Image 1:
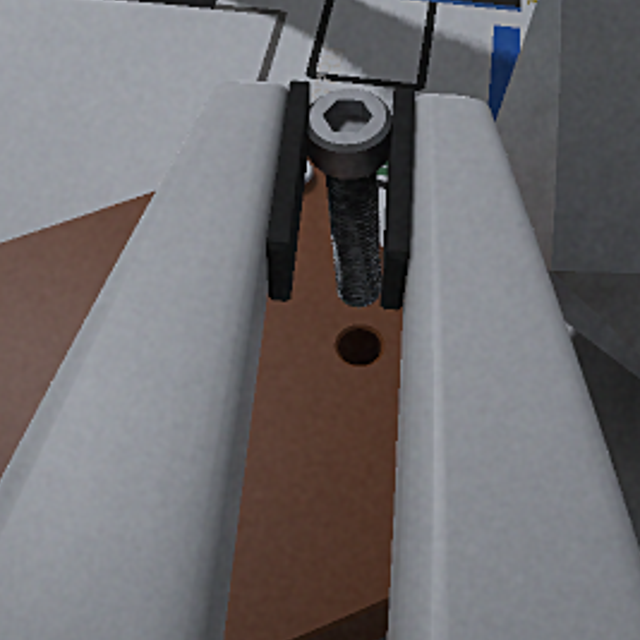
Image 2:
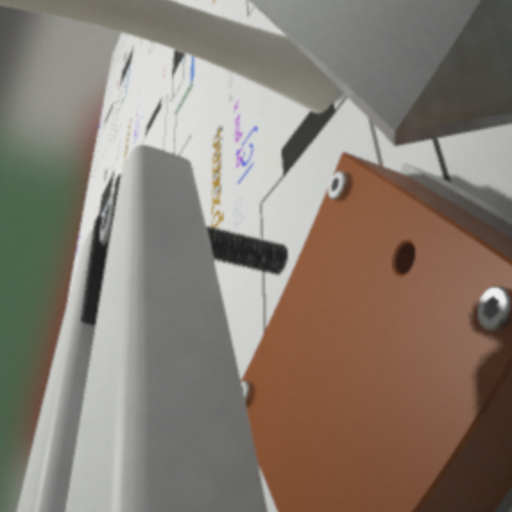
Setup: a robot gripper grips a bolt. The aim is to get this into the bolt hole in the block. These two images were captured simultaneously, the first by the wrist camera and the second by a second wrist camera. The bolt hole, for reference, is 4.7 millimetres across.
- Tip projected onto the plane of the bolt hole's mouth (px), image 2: [413, 295]
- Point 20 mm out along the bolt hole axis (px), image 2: [285, 222]
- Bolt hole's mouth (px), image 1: [359, 345]
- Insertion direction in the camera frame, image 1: [0.00, 0.71, 0.71]
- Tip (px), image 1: [359, 289]
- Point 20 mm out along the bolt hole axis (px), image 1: [362, 237]
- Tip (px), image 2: [281, 259]
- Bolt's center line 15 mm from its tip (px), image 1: [351, 180]
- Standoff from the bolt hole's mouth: 21.4 mm
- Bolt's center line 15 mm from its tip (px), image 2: [165, 232]
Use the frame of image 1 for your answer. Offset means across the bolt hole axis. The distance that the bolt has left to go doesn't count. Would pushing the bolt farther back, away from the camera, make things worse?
No
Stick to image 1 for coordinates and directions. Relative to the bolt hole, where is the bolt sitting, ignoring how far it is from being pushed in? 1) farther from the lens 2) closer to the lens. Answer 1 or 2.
2
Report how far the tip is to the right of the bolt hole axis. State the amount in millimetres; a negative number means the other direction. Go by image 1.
-0.2
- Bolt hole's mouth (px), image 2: [403, 257]
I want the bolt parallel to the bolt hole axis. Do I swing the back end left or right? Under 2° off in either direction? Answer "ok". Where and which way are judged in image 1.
Right
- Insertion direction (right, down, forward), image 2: [0.94, 0.28, 0.19]
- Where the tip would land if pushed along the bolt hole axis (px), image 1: [356, 399]
